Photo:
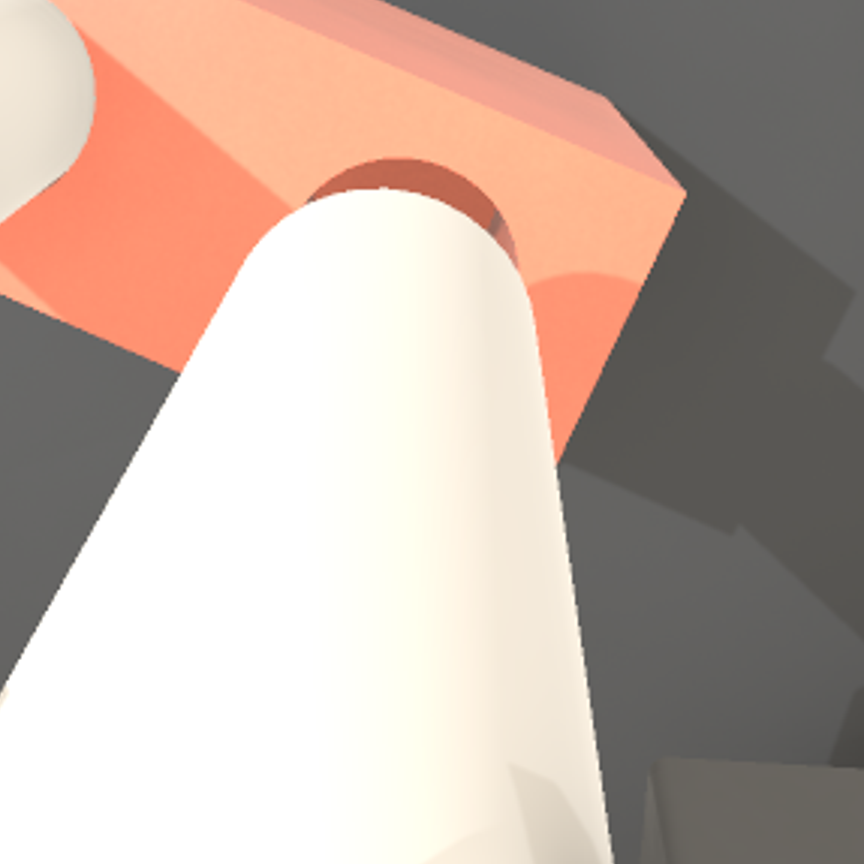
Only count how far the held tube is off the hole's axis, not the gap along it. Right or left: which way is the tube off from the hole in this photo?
It's off to the left.
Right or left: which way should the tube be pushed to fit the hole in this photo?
It should be pushed to the right.
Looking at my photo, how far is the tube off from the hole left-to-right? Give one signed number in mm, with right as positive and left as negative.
-0.9 mm
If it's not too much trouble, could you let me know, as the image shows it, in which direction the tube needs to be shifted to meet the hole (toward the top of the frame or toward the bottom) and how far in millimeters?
Toward the bottom of the frame, 5.1 mm
